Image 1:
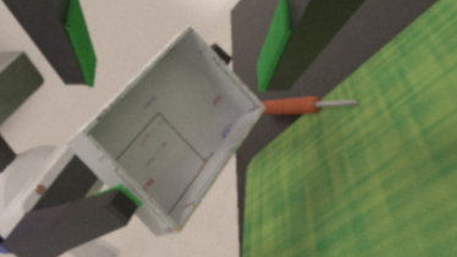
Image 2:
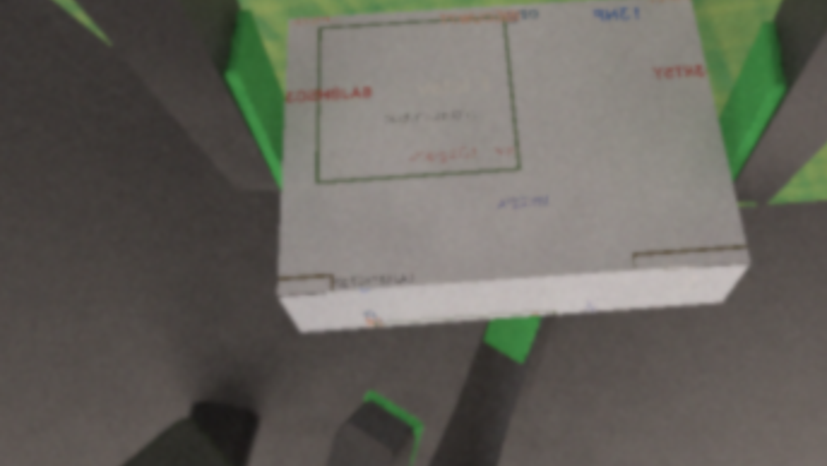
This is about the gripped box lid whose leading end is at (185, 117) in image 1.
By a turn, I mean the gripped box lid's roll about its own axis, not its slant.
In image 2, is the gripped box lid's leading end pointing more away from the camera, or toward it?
Away
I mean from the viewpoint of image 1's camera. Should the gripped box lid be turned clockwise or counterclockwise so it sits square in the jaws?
Counterclockwise
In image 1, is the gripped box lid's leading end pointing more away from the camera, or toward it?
Toward
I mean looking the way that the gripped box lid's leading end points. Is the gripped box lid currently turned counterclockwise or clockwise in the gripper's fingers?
Counterclockwise
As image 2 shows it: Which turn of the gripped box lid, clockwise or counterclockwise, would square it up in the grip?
Clockwise
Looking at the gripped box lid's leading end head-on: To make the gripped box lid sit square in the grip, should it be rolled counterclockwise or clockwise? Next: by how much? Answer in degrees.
Counterclockwise, 6°
